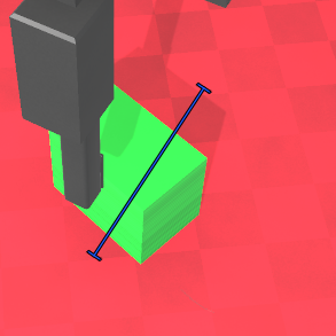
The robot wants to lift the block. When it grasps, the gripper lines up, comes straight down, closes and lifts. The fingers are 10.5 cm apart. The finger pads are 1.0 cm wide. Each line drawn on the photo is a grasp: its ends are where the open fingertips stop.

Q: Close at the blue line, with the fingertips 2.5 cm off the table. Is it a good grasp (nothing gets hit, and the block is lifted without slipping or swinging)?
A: Yes
